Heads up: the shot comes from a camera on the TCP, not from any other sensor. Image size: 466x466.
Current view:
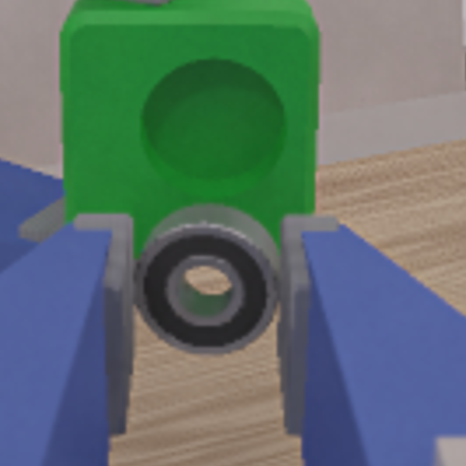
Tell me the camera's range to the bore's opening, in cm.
17.7 cm
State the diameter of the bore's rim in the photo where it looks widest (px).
147 px
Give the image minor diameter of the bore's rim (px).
138 px
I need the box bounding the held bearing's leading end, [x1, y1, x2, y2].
[142, 204, 281, 333]
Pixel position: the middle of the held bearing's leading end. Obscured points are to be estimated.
(211, 270)
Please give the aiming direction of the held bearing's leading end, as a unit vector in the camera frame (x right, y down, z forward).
[0.11, -0.44, 0.89]
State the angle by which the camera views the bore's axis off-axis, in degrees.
18°
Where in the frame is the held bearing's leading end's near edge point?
(211, 204)
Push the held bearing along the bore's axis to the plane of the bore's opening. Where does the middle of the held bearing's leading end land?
(211, 246)
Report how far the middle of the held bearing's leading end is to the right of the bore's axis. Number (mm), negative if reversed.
0
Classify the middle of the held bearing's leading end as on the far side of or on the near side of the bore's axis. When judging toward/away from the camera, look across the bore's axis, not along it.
far side
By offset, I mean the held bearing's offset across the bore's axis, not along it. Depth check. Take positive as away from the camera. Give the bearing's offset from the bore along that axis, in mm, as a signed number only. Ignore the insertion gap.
+18
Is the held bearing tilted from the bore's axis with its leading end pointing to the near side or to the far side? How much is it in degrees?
0°
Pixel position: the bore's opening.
(213, 129)
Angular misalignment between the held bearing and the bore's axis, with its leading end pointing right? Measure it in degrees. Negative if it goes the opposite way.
7
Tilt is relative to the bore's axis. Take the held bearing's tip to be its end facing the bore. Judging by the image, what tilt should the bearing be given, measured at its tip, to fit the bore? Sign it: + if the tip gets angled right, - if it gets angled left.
-7°
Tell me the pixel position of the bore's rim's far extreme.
(213, 197)
